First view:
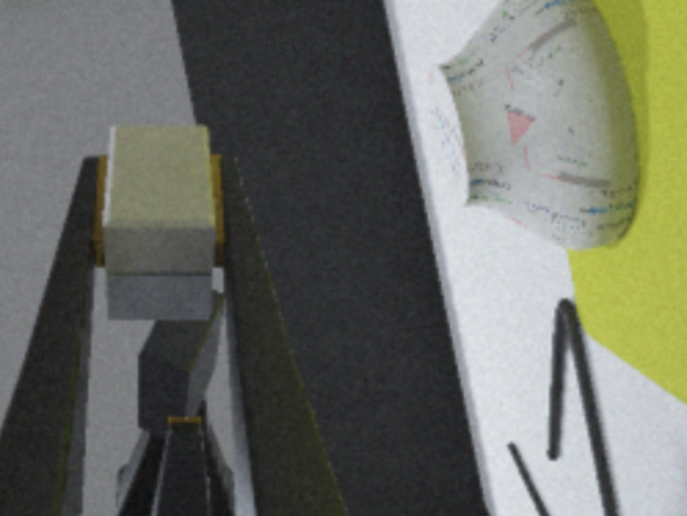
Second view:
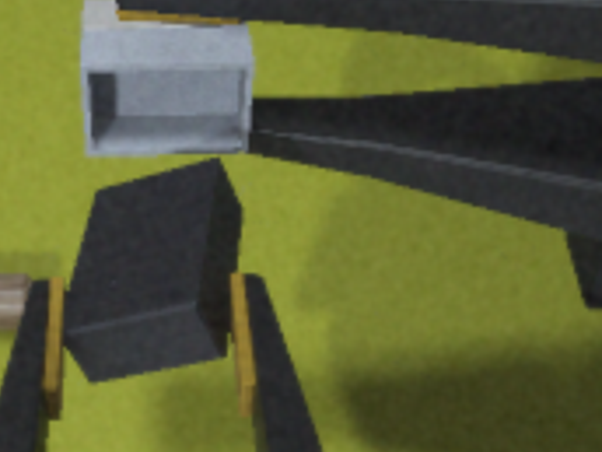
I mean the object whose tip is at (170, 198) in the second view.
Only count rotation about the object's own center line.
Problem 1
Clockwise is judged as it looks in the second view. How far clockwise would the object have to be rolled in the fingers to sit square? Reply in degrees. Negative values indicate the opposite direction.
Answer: 23

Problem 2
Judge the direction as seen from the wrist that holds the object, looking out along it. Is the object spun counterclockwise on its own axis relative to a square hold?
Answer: yes

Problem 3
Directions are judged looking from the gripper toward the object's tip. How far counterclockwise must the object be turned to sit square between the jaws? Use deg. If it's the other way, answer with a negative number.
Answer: -23

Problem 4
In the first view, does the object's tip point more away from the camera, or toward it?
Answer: toward

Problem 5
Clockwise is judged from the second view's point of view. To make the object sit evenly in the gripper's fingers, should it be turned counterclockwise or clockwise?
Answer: clockwise
